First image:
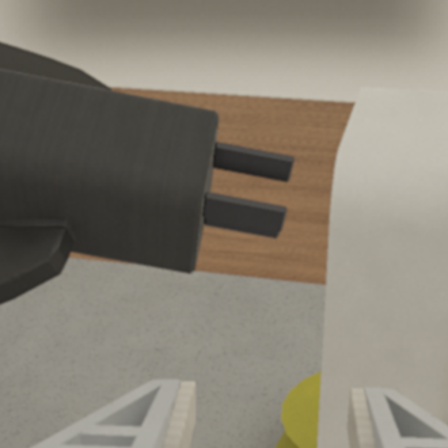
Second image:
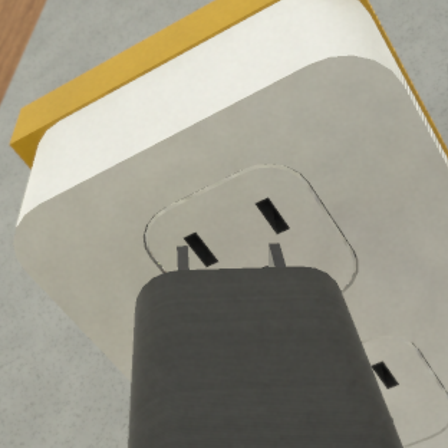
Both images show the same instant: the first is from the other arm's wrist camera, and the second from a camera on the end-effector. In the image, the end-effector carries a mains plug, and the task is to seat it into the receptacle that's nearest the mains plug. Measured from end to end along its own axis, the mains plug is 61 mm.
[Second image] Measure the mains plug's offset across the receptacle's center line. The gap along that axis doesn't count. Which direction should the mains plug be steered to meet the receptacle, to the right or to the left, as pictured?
It should be steered to the right.

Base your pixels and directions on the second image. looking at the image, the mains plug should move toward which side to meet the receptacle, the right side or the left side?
the right side

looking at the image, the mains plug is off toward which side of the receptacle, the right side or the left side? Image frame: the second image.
the left side

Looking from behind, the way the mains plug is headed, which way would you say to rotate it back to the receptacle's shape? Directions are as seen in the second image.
Counterclockwise.

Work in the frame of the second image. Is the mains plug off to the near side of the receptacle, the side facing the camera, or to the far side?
near

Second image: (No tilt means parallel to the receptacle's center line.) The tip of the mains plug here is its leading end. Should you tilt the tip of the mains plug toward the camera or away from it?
toward

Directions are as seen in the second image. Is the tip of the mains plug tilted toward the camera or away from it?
away

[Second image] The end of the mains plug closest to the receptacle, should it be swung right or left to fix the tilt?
It should be swung right.
